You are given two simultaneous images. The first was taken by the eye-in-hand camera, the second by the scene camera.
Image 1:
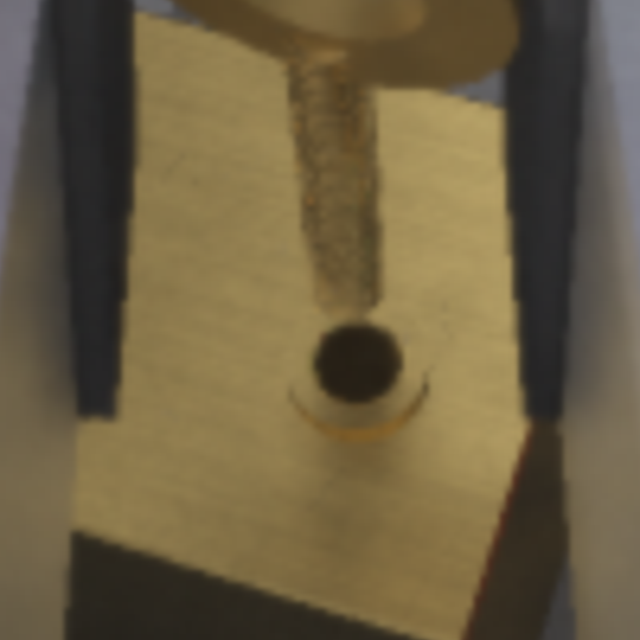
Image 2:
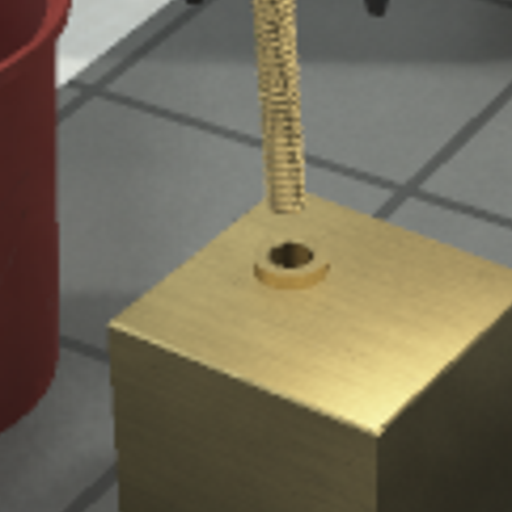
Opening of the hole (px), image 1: (356, 360)
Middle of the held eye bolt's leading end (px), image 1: (346, 286)
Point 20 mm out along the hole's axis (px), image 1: (327, 203)
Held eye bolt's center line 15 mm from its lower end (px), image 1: (337, 160)
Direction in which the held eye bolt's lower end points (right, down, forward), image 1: [0.04, 0.54, 0.84]
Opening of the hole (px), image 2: (290, 253)
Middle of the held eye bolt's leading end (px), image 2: (286, 205)
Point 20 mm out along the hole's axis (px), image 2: (287, 82)
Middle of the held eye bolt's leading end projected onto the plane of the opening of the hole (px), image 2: (287, 261)
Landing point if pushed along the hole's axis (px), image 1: (355, 336)
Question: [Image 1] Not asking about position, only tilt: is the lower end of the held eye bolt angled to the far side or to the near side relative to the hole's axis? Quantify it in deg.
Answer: 0 deg
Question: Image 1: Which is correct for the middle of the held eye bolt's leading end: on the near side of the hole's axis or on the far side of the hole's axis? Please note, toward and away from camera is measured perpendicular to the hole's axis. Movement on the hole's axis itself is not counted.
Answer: Far side
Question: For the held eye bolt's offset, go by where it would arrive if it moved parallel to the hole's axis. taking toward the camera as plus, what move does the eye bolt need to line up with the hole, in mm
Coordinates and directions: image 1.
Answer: +1.3 mm
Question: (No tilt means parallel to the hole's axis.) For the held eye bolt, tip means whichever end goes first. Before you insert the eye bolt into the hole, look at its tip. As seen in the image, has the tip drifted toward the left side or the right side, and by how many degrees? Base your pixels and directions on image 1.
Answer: The left side, 2 degrees
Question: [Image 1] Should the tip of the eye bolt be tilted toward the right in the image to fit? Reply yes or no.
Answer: yes
